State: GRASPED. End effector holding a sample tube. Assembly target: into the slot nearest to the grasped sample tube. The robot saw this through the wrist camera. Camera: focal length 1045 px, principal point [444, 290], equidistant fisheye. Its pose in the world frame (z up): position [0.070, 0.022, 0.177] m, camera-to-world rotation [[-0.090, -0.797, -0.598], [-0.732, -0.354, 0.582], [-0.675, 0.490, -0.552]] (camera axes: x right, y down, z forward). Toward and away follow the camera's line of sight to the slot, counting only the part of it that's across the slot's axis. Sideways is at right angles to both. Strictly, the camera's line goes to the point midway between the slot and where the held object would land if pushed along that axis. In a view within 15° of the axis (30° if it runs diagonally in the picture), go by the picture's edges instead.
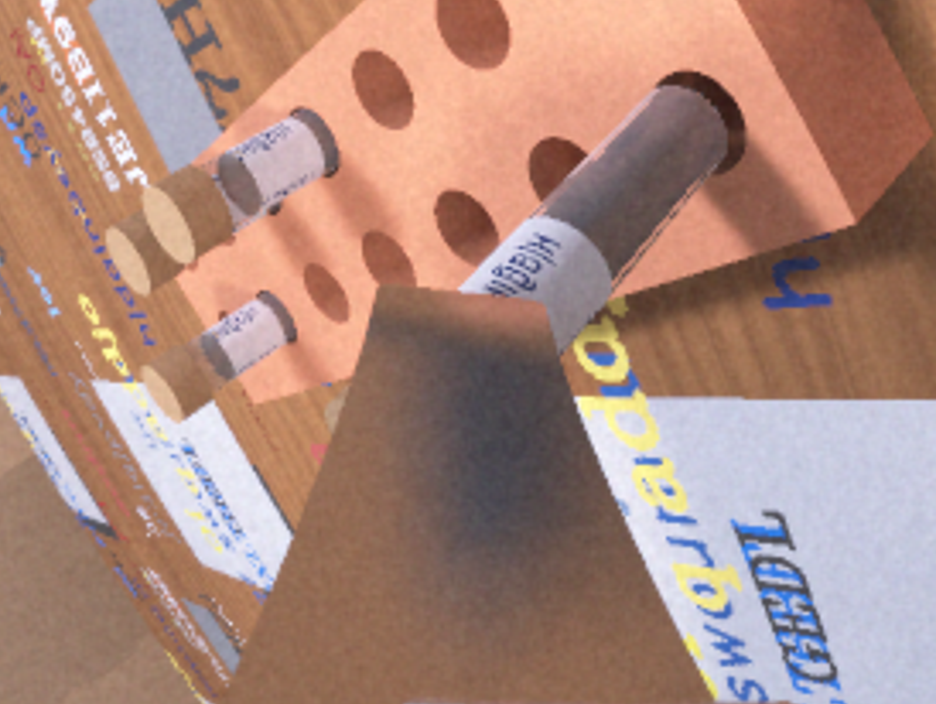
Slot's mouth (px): [696, 123]
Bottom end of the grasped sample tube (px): [687, 124]
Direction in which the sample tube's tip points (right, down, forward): [0.60, -0.61, 0.52]
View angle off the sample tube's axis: 43°
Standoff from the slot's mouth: 1 mm
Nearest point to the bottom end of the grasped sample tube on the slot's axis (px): [693, 126]
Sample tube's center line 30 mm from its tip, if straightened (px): [551, 224]
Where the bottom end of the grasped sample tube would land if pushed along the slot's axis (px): [690, 122]
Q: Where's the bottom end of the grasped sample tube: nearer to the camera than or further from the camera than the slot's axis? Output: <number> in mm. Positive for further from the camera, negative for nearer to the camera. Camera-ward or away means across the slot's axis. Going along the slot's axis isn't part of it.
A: 1
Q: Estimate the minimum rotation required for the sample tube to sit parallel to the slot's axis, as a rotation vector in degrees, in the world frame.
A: [-4, 7, 0]
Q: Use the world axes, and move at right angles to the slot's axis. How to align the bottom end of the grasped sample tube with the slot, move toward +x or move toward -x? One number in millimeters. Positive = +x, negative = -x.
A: 0
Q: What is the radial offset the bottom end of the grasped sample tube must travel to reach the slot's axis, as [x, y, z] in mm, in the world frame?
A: [0.0, -1.0, 0.0]
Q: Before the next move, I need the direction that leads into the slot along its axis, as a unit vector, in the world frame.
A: [0.00, 0.00, -1.00]
